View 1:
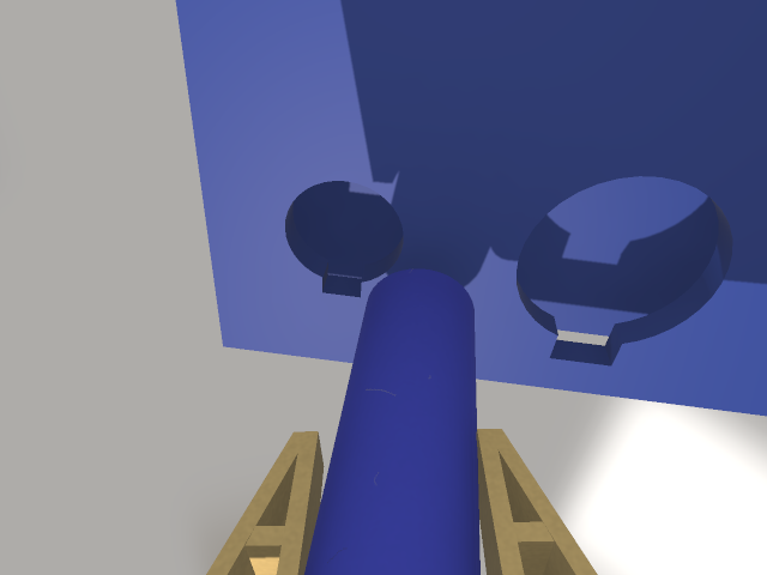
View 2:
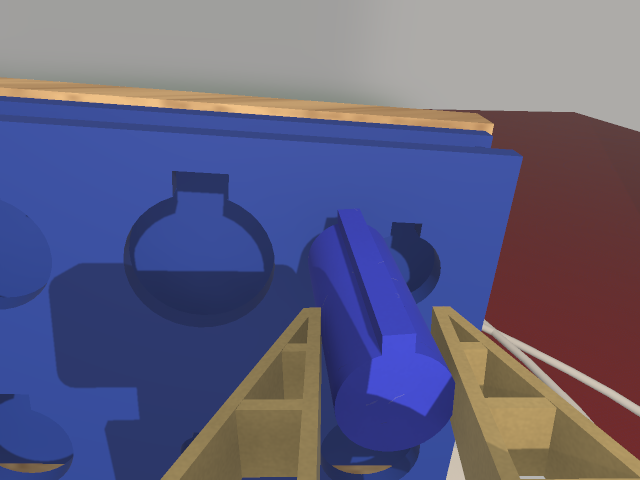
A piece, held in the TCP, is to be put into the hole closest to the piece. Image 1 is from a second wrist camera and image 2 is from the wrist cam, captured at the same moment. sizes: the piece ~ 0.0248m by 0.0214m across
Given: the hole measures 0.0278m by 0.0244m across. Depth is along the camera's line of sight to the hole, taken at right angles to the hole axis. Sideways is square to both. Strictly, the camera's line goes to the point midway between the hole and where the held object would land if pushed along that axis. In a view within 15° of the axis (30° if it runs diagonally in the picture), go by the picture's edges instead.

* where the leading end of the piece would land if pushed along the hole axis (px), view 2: [343, 242]
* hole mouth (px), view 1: [344, 235]
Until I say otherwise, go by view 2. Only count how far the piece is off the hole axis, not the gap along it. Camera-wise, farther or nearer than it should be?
Nearer
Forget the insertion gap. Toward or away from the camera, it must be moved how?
Away from the camera
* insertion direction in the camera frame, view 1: [0.08, -0.60, 0.79]
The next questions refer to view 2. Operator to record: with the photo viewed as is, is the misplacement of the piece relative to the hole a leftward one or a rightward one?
Leftward
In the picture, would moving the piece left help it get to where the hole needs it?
No
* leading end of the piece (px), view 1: [419, 312]
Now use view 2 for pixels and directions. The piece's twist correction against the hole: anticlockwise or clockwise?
The twist correction is clockwise.
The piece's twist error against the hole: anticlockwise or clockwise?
The twist error is anticlockwise.
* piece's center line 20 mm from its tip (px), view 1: [412, 388]
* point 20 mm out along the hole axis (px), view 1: [326, 295]
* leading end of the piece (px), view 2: [348, 259]
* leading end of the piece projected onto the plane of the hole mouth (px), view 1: [422, 280]
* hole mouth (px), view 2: [399, 272]
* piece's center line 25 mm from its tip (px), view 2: [364, 308]
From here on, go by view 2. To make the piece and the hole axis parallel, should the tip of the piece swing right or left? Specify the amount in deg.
right, 1°
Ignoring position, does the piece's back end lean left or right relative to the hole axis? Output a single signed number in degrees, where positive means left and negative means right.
-1
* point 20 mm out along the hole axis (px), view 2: [415, 308]
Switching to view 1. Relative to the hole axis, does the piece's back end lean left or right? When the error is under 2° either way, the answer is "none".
none
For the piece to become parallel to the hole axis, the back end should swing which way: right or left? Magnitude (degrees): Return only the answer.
right, 1°
